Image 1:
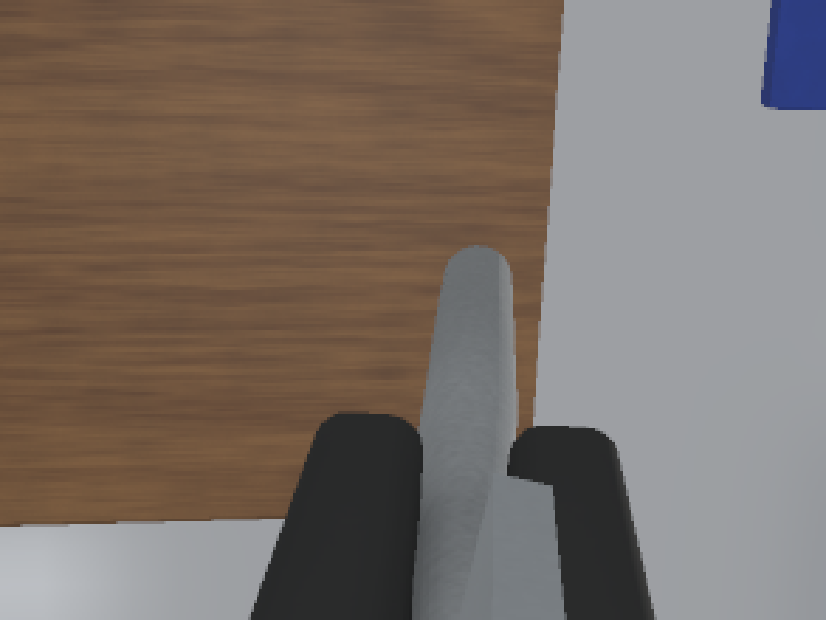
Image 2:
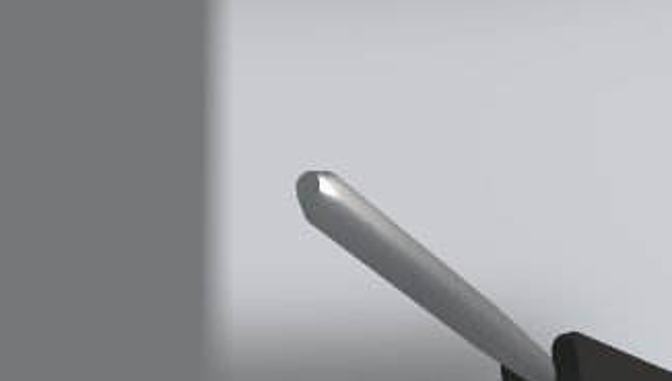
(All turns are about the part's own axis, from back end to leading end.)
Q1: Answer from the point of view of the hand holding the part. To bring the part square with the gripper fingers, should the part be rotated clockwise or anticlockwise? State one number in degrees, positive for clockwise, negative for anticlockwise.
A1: -9
